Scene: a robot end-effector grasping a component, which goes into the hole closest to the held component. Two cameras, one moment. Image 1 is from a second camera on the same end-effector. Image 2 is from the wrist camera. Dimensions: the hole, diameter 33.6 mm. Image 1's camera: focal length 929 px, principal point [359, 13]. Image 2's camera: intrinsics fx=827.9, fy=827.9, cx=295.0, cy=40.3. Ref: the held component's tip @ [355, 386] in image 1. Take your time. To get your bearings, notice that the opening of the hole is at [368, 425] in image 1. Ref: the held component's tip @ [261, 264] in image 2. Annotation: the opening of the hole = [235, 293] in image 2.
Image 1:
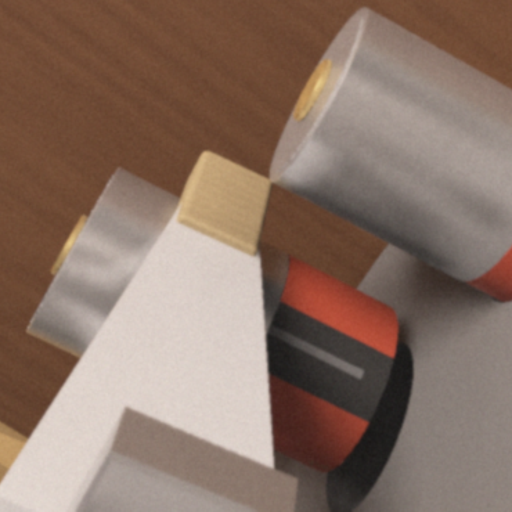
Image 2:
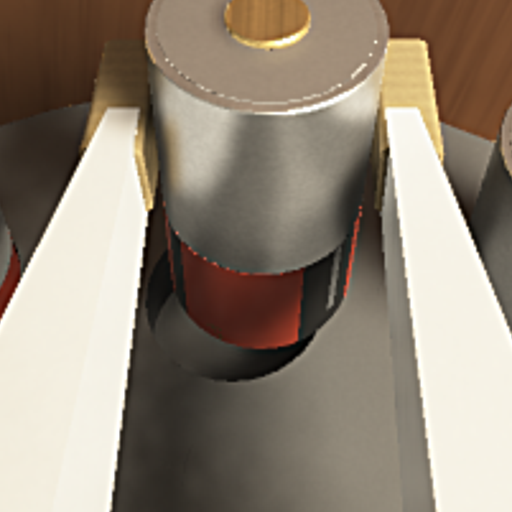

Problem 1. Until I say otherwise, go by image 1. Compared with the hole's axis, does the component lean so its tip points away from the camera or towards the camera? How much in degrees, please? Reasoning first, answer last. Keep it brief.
If it were straight, the component would be seen about 72° from end-on
It's seen about 72° from end-on
Its rear end leans 72 - 72 = 0°
Answer: 0 degrees
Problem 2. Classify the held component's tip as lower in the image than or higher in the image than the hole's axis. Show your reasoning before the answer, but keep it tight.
Tip at [355, 386], hole at [368, 425]
Gap along the axis ≈ 5.8 mm
Pushed straight in, it lands at [381, 399]
Its miss has a component of 28.8 px up in the image
Scale that way ≈ 5.47 px/mm
Offset = 28.8 / 5.47 = 5.3 mm
Answer: higher
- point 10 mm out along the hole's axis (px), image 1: [324, 403]
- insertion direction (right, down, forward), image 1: [0.86, 0.49, 0.15]
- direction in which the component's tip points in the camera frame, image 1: [0.86, 0.49, 0.15]
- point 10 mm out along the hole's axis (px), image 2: [235, 265]
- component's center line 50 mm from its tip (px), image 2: [265, 77]
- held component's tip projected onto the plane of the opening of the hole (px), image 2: [260, 281]
